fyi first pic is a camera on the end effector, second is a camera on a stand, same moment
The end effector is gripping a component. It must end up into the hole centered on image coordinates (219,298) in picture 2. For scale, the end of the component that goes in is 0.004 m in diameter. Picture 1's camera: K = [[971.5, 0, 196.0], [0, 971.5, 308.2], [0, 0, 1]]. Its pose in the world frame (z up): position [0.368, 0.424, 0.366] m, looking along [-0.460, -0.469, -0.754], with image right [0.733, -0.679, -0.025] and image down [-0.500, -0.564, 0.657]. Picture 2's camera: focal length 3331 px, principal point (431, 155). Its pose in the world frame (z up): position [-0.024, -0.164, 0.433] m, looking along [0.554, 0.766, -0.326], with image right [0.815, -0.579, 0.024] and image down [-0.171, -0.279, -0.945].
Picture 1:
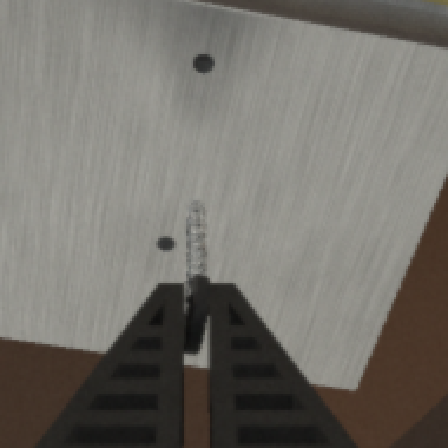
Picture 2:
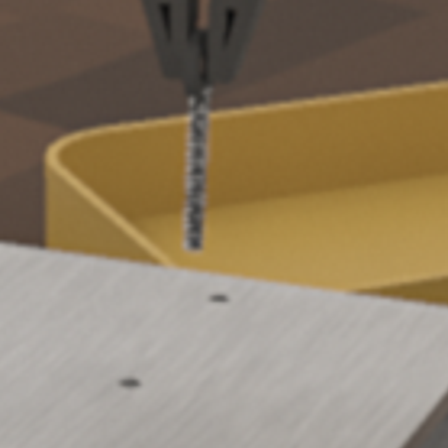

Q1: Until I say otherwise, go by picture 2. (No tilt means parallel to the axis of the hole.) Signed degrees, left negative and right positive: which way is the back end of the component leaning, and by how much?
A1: +2°

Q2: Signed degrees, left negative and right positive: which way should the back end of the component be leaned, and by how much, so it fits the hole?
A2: -2°

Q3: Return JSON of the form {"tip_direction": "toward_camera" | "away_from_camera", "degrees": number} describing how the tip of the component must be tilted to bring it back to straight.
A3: {"tip_direction": "away_from_camera", "degrees": 5}

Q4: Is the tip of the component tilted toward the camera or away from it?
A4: toward

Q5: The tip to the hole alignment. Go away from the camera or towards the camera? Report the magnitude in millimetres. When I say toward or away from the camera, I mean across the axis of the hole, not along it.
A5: Away, 21.1 mm

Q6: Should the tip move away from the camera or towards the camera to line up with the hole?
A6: Away

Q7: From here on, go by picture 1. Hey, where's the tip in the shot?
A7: (196, 208)

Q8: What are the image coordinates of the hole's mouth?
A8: (203, 64)

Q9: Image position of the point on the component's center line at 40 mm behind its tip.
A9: (196, 329)

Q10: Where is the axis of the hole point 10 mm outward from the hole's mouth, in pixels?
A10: (202, 88)

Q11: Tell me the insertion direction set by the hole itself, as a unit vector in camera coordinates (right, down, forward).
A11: [0.02, -0.66, 0.75]

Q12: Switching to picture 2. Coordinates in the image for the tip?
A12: (193, 249)

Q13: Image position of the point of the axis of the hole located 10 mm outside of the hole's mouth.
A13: (219, 251)

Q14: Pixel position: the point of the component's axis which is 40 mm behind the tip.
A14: (202, 43)

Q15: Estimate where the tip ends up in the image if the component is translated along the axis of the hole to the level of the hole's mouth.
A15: (193, 338)

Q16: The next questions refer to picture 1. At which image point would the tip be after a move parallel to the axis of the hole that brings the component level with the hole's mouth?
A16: (198, 158)
